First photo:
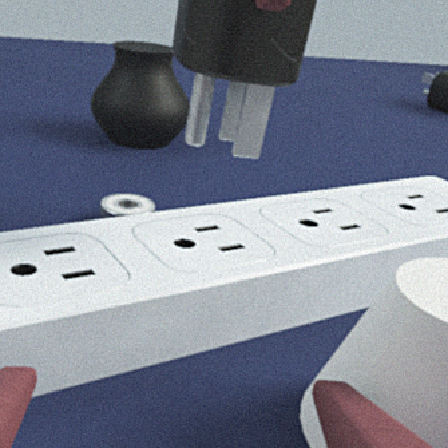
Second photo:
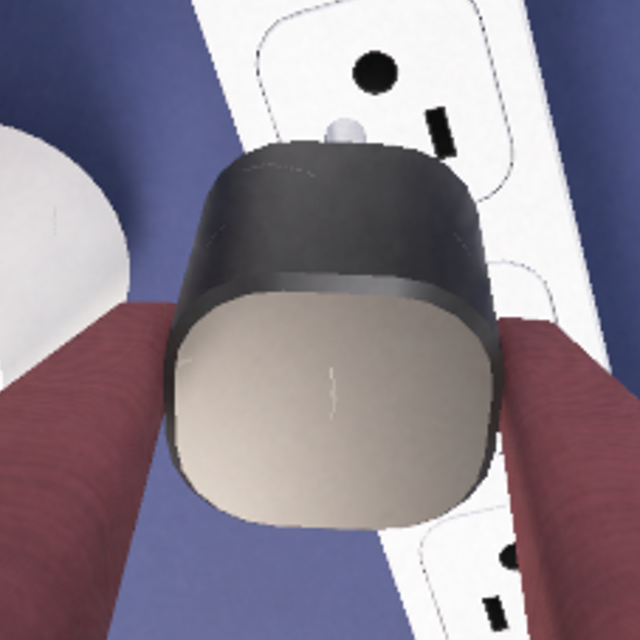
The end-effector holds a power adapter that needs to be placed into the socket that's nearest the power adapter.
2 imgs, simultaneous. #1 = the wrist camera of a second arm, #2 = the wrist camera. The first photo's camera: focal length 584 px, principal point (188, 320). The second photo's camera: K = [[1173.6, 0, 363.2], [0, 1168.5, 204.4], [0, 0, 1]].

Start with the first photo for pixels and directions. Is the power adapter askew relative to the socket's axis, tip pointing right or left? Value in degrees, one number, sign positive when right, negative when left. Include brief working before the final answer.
Tip at (217, 146)
20 mm back along its center line: (234, 56)
If it were straight, that would be at (229, 56)
The difference has a component of 5.7 px right
At about 4.52 px/mm, that's 5.7 / 4.52 = 1.3 mm
Its tail end leans asin(1.3 / 20) = 4° that way, so its tip points left
Final answer: -4

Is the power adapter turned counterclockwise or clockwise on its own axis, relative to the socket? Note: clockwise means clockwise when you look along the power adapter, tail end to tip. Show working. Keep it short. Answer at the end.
Across its tip, its midline runs from (184, 142) to (249, 149)
Matched to the socket, that would run from (188, 146) to (245, 146)
So it's rolled about 19° clockwise
Final answer: Clockwise

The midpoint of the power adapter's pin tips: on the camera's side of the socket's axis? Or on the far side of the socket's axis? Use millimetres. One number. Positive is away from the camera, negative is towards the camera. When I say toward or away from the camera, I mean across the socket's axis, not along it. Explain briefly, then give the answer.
The first photo: tip at (217, 146), socket at (203, 240)
The second photo: tip at (343, 180), socket at (387, 112)
Let g be the gap along the axis, d the offset away from the first photo's camera, and s the offset to the right in the first photo
s ≈ 0.6 mm
In the first photo it looks 22.6 mm out along the axis: 0.9 g + 0.43 d = 22.6
In the second photo it looks -5.3 mm across the axis (right is positive): 0.94 d - 0.35 s = -5.3
Solving: g = 27.7 mm, d = -5.4 mm
Final answer: -5.4
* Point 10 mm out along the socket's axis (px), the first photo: (207, 206)
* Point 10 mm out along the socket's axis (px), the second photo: (387, 137)
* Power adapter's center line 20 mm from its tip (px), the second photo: (339, 267)
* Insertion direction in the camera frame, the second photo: [0.01, -0.40, 0.91]
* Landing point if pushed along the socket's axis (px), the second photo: (348, 104)
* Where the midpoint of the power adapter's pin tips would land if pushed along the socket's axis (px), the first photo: (204, 249)

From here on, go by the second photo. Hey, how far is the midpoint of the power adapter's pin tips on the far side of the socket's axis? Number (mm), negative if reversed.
-1.0

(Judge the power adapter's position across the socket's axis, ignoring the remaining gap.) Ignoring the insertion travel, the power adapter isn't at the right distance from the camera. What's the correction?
Move it farther from the camera.

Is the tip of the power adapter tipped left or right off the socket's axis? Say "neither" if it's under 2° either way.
neither

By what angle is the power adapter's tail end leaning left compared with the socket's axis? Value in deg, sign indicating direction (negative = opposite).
0
